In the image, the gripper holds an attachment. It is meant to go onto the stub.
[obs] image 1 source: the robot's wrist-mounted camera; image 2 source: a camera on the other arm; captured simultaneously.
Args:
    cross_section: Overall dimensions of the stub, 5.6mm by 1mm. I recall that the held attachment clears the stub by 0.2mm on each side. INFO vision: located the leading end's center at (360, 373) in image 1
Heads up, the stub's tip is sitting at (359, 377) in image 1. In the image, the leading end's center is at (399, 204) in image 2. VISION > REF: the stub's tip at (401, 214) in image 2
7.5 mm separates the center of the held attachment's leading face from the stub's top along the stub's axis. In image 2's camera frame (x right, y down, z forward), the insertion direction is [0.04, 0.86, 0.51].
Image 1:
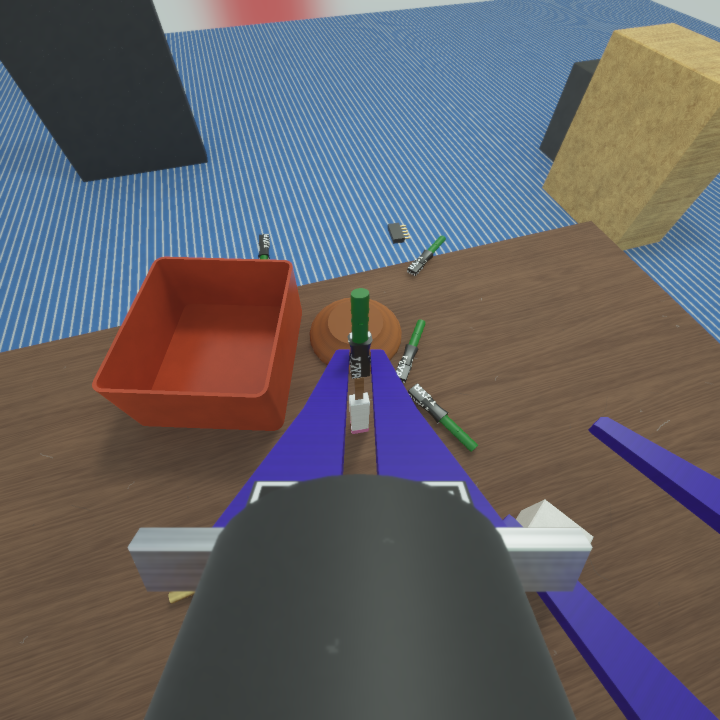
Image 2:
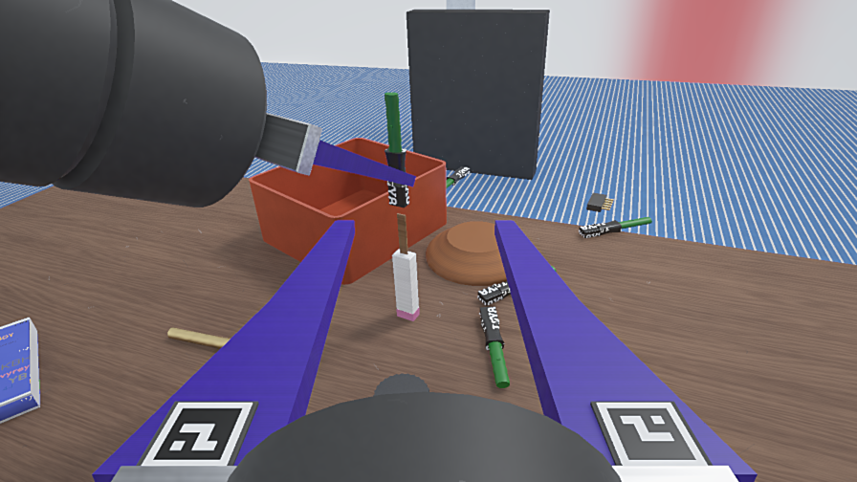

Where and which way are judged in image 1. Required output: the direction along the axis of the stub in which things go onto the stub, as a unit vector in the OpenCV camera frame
[0.00, 0.54, 0.84]
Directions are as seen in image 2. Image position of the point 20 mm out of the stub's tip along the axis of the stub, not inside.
(399, 184)
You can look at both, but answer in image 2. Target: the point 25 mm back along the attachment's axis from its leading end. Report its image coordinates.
(396, 165)
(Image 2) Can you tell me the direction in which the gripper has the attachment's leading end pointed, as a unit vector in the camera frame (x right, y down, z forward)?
[0.04, 0.86, 0.51]
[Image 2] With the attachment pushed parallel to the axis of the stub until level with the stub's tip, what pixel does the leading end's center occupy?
(400, 215)
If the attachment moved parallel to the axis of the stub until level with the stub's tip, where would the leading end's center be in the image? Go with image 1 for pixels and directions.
(360, 380)
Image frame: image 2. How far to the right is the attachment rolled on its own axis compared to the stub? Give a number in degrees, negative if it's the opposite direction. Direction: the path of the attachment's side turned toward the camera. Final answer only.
-0.5
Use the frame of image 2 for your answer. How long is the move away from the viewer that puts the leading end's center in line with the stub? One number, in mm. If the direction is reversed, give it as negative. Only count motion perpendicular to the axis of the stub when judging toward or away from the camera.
1.6
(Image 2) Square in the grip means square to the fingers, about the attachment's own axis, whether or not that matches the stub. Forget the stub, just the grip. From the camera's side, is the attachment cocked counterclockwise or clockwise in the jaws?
counterclockwise
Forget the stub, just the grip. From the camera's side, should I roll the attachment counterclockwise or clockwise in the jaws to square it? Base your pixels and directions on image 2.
clockwise
